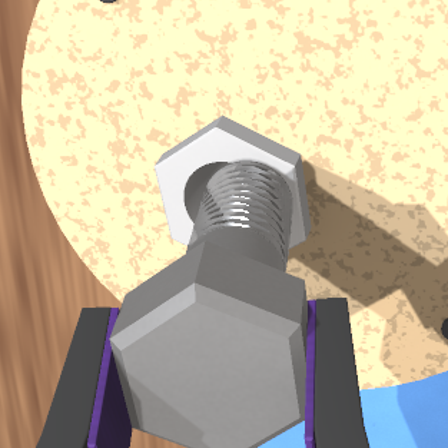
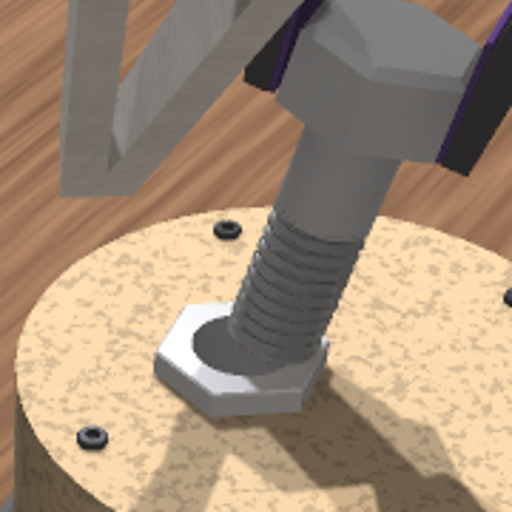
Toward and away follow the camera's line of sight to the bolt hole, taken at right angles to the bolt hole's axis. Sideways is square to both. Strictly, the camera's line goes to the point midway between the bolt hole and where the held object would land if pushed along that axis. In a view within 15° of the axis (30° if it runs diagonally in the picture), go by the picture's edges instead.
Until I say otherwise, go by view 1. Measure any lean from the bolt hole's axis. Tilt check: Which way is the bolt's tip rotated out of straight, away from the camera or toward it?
The tip is rotated 10.4° away from the camera.

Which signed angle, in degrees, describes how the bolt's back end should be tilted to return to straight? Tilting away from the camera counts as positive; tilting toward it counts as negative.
+10.4°

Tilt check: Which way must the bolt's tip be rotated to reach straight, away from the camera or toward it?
The tip must be rotated 10.4° toward the camera.

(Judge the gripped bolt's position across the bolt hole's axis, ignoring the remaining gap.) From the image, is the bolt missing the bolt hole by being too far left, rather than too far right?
No

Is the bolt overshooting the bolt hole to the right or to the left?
right

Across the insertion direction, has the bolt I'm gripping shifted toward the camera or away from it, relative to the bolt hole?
It has shifted toward the camera.

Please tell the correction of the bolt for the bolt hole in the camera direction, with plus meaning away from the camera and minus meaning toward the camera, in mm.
+3.7 mm

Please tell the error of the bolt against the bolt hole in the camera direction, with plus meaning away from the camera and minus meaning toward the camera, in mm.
-3.7 mm

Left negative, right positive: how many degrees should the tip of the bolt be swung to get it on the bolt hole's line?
6.7°

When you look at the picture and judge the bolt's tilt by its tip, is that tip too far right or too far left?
The tip is too far left.

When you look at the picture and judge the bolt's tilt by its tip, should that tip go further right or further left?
The tip should go further right.
